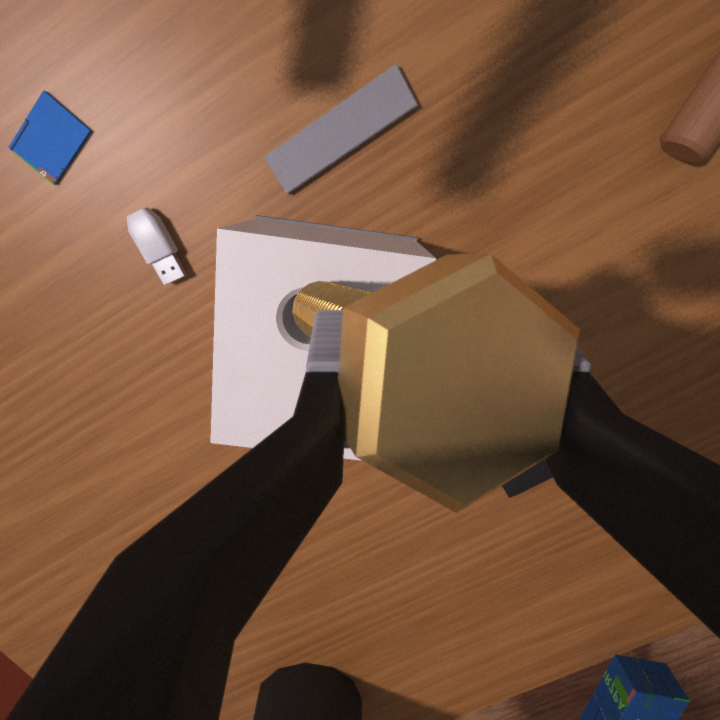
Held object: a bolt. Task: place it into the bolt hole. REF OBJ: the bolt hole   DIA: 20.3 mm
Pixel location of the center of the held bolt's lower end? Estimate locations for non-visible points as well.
(320, 309)
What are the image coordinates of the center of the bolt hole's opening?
(309, 319)
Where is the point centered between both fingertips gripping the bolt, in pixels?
(429, 350)
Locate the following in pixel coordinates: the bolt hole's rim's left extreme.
(281, 319)
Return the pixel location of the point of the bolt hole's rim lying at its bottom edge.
(309, 345)
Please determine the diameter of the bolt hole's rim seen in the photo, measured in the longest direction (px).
55 px
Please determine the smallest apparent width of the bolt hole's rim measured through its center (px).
53 px
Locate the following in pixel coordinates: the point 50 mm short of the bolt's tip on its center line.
(359, 329)
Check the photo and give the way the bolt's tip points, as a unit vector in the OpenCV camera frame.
[-0.27, -0.20, 0.94]
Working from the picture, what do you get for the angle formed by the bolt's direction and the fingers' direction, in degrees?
26°
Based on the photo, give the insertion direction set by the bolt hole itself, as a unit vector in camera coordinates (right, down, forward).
[0.00, -0.34, 0.94]
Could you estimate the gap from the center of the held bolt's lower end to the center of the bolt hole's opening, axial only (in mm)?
8 mm
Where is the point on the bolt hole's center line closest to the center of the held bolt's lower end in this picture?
(306, 325)
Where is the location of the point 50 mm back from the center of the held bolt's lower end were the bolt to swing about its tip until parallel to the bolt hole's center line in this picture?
(304, 356)
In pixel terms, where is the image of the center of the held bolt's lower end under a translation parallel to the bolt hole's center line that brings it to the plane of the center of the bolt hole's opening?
(322, 303)
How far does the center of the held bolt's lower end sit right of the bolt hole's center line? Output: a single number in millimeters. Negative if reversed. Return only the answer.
5
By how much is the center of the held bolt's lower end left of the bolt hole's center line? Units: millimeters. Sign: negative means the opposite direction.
-5
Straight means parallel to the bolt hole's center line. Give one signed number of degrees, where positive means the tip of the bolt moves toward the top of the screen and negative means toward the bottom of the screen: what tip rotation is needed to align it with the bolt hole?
7
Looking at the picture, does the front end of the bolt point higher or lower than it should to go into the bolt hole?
lower
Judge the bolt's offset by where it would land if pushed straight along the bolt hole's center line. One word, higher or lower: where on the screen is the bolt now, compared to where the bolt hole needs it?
higher
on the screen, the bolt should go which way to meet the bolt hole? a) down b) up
a
